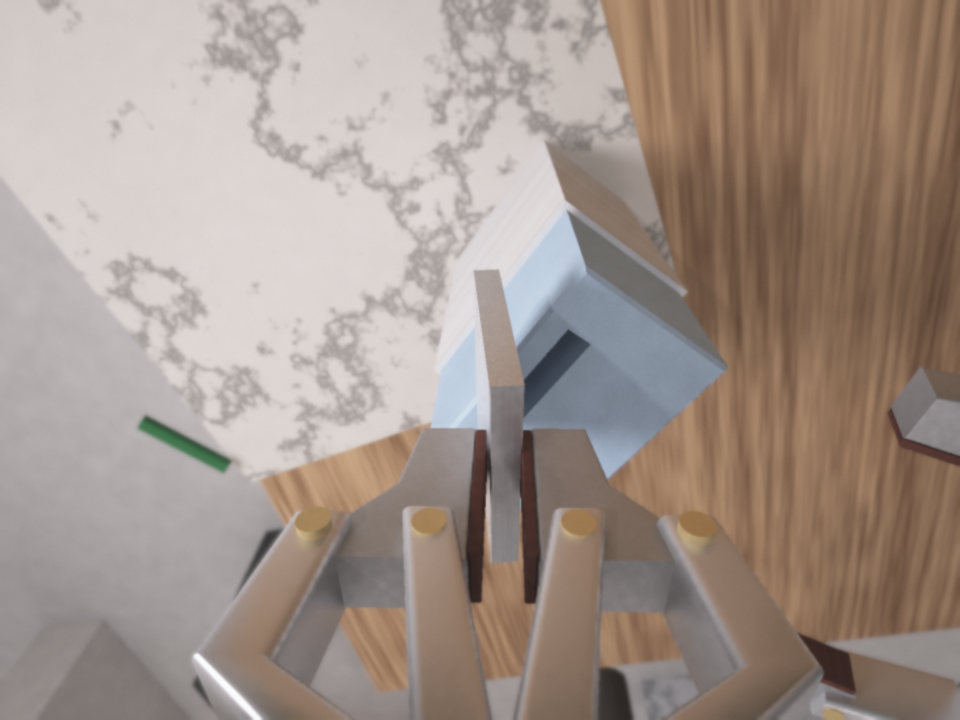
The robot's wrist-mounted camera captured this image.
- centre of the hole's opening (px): (522, 400)
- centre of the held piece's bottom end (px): (487, 353)
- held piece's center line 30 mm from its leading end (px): (500, 447)
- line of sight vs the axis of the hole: 34.0°
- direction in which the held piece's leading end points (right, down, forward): [-0.08, -0.56, 0.82]
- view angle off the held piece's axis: 34.0°
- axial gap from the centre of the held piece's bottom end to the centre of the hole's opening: 0.0029 m
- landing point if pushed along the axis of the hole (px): (487, 347)
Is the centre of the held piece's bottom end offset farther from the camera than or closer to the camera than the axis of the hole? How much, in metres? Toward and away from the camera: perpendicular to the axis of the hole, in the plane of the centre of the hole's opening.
closer, 0.0144 m
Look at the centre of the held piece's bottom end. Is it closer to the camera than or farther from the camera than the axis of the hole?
closer
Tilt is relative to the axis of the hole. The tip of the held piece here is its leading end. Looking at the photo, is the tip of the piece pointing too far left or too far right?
It's pointing too far left.
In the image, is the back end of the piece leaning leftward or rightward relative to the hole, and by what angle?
Rightward, 6.0°
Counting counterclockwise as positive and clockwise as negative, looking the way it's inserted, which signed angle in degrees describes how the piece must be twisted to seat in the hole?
-35.7°
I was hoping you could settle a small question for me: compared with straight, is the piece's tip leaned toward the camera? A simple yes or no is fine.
Yes
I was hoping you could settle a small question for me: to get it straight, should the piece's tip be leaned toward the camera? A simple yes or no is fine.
No
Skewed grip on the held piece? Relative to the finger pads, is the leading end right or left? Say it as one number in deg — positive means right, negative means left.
-6.0
